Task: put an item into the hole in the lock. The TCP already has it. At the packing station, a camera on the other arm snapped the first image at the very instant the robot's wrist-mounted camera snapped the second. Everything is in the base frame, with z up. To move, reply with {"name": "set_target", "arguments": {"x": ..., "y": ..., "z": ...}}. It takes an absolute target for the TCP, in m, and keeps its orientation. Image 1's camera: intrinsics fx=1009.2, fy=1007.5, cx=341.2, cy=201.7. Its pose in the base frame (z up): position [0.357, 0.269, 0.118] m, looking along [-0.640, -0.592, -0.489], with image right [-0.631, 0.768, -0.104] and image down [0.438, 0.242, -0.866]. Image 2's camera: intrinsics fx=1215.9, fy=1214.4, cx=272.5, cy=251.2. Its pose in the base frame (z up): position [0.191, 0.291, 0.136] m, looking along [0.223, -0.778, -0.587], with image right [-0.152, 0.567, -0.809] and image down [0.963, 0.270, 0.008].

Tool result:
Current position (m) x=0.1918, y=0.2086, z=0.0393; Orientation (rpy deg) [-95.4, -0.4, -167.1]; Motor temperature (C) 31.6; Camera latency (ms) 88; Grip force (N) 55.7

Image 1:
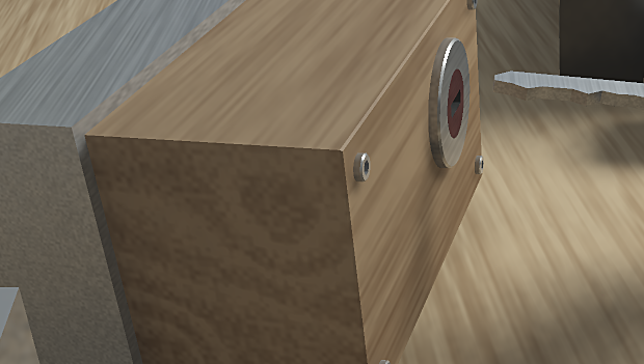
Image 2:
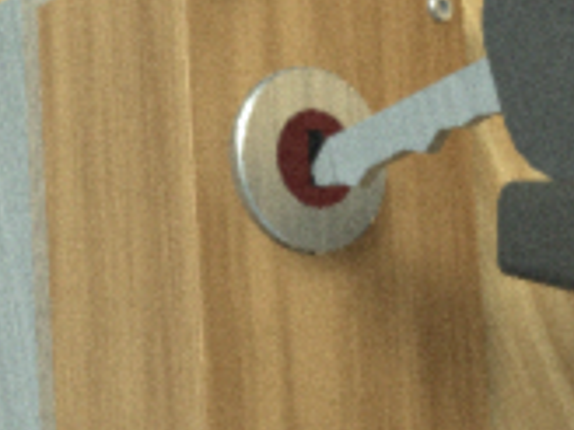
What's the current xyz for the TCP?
x=0.1918, y=0.2086, z=0.0393
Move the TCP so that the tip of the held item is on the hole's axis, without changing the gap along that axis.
{"name": "set_target", "arguments": {"x": 0.1884, "y": 0.2073, "z": 0.0333}}
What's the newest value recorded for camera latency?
88 ms
